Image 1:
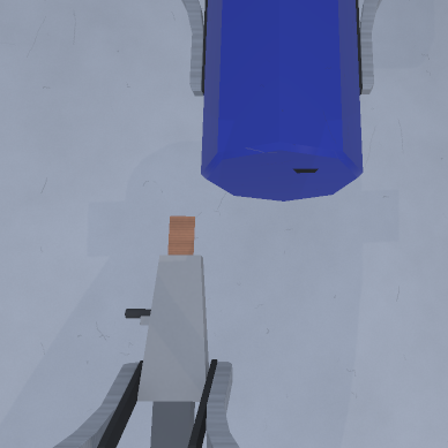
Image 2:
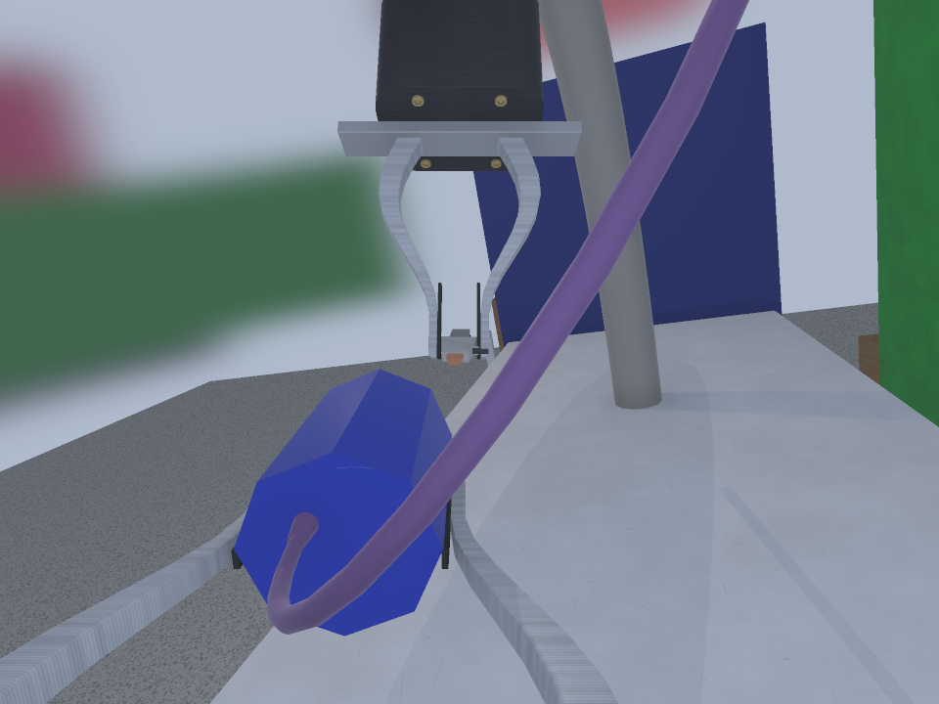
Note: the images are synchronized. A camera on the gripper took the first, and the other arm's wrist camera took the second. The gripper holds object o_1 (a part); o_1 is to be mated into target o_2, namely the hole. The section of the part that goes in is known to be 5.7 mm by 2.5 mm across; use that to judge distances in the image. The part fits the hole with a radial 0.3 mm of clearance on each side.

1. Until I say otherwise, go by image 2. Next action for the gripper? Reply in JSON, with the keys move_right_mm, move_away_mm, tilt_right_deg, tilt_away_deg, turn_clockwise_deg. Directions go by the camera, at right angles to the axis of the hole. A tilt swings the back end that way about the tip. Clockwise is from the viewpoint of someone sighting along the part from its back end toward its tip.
{"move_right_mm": -21.8, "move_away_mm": 21.3, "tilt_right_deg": -3, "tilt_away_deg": -5, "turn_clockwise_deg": 0}
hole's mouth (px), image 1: (305, 170)
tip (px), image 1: (183, 217)
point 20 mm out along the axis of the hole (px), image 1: (306, 248)
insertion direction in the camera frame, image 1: [-0.01, -0.95, 0.30]
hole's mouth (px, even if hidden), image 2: (362, 416)
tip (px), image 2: (454, 361)
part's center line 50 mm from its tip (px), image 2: (460, 340)
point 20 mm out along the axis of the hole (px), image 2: (374, 394)
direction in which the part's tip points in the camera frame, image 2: [-0.02, 0.16, -0.99]
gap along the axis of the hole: 16 mm
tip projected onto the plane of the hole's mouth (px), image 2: (453, 375)
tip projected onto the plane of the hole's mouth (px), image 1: (186, 152)
